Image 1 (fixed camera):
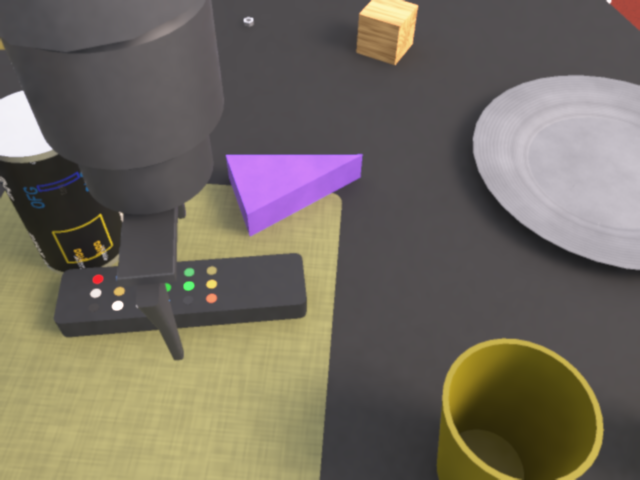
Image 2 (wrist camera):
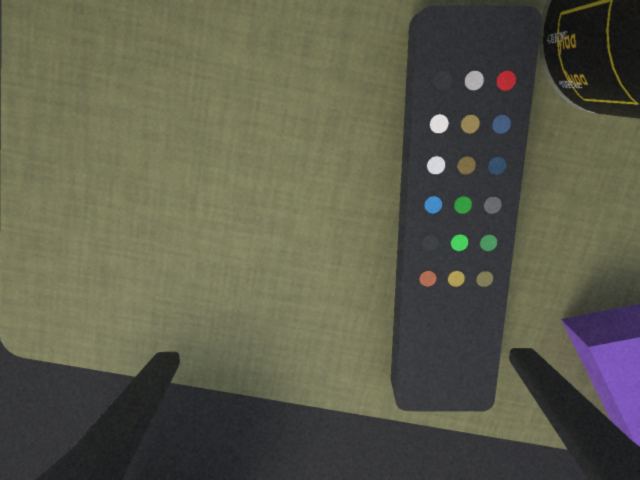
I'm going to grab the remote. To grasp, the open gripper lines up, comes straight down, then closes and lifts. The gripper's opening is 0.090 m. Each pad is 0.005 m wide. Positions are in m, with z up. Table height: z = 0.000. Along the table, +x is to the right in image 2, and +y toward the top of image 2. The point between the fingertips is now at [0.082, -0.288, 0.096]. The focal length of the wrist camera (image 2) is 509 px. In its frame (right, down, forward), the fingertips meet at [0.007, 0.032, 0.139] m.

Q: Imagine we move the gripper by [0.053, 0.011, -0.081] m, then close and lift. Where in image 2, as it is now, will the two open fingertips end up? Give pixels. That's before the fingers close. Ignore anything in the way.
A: [354, 233] and [570, 231]

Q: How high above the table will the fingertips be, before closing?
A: 0.015 m

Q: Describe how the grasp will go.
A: It's held firmly, and lifts cleanly.
